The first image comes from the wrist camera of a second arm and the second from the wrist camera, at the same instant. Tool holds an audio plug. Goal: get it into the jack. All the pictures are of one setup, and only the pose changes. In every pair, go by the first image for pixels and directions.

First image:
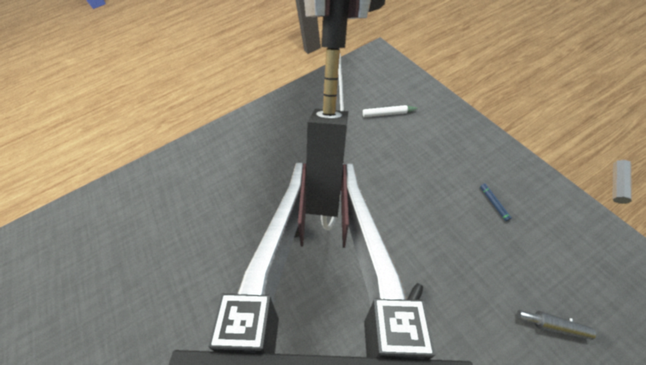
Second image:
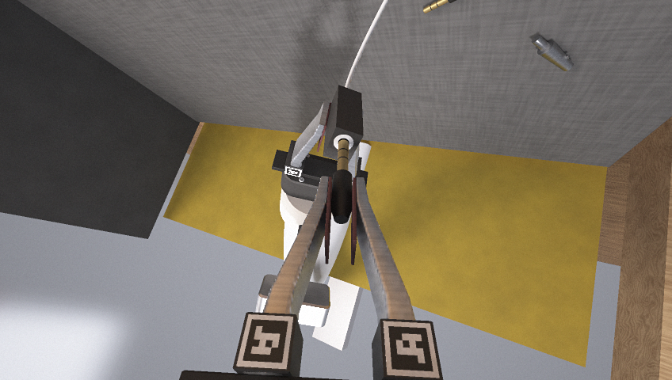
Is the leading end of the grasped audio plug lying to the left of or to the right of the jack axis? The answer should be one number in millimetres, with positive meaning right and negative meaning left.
0.0
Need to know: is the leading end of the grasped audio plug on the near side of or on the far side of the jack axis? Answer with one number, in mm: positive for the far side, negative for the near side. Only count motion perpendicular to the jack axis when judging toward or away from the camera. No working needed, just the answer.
0.0
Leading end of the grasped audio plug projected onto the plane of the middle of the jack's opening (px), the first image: (329, 114)
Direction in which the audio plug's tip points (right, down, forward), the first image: [-0.04, 0.87, 0.49]

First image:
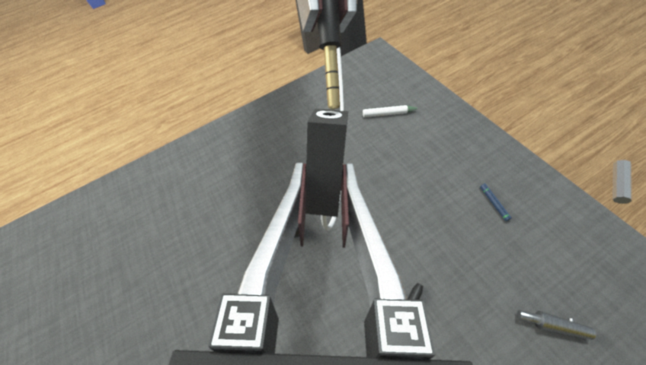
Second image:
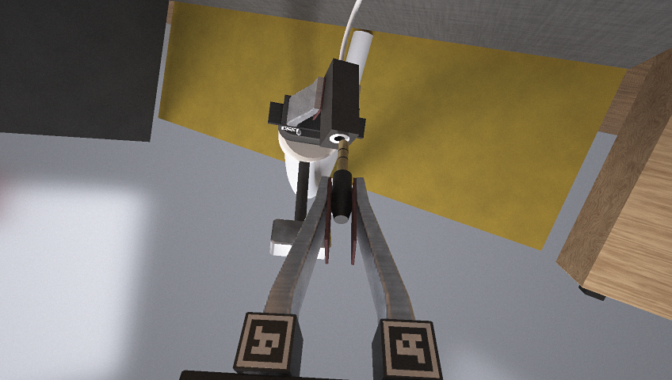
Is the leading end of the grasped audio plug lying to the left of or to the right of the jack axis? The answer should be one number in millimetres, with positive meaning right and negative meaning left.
2.4
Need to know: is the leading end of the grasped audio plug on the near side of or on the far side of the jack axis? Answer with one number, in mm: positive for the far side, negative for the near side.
0.7
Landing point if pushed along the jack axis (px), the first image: (333, 114)
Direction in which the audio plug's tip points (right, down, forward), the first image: [0.07, 0.99, 0.09]

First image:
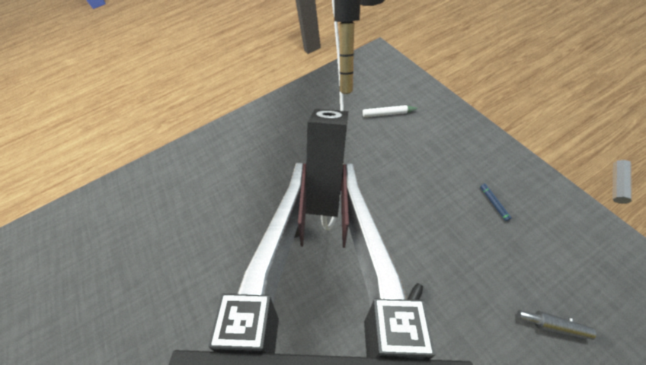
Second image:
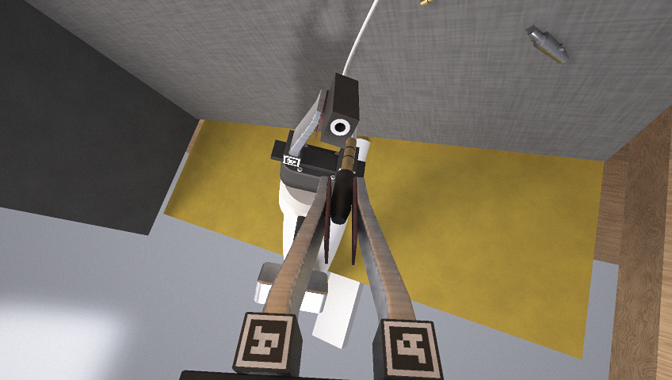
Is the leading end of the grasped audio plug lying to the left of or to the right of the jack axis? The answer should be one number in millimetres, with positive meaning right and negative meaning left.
7.6
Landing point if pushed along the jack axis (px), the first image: (344, 115)
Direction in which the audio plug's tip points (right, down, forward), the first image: [0.05, 0.83, 0.56]
